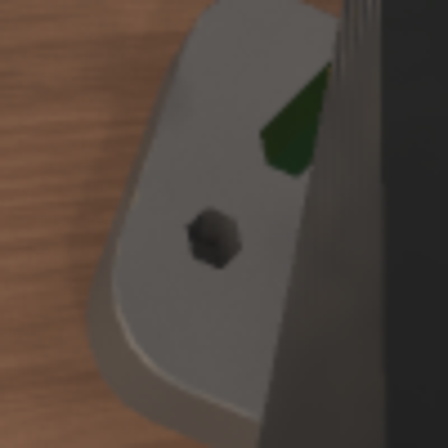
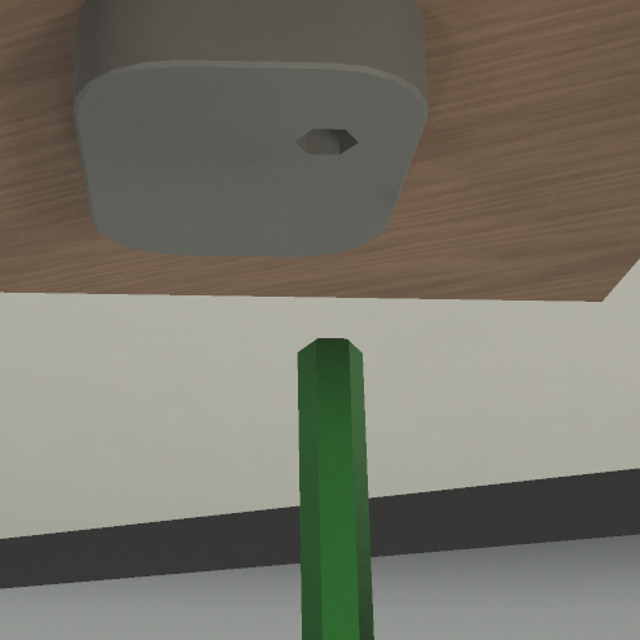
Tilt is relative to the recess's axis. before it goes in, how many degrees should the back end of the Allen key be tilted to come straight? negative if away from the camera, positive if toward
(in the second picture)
-9.1°
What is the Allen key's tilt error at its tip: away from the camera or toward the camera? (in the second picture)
The tip is off by 9.1° away from the camera.
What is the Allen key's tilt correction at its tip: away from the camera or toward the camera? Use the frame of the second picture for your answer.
The tip needs 9.1° toward the camera.
